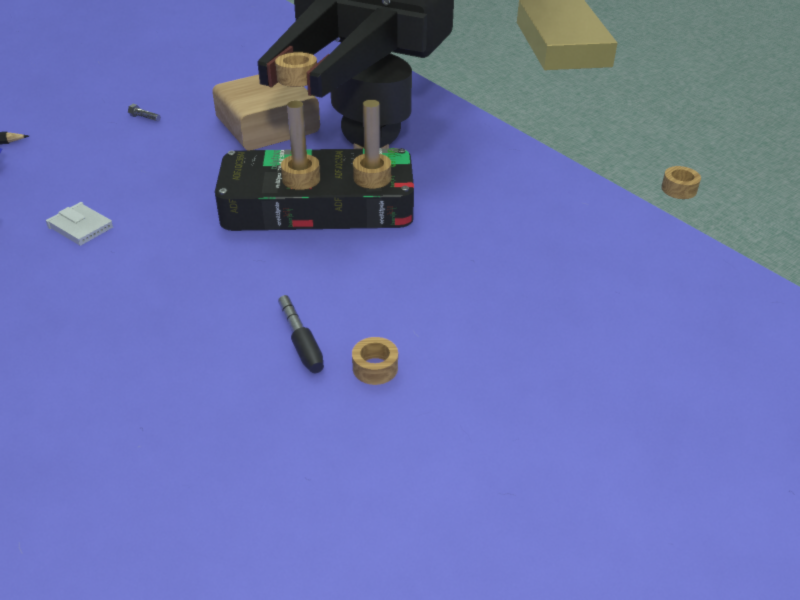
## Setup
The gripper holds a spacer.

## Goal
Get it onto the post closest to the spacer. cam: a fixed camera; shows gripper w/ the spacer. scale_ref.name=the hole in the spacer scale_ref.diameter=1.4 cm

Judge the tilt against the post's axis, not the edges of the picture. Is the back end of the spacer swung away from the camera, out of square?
Yes
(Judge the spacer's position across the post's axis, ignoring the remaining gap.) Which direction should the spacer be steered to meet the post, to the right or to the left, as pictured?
It should be steered to the left.
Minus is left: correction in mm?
-2 mm
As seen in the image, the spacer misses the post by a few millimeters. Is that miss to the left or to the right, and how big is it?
To the right, 2 mm
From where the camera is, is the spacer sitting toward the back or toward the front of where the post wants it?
back
